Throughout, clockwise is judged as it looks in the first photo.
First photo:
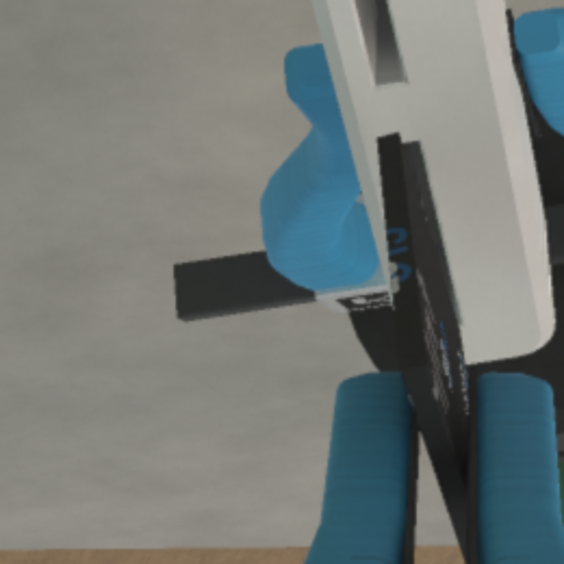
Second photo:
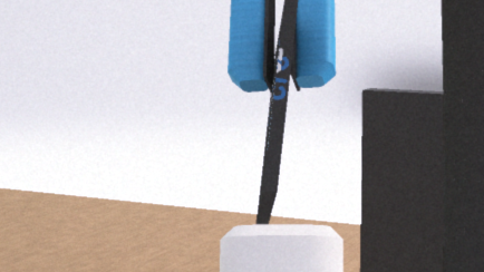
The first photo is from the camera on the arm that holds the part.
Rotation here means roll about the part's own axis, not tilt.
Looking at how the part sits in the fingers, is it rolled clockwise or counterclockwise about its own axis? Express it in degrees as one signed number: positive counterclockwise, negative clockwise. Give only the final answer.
15
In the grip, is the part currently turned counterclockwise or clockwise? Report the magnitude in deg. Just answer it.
counterclockwise, 15°
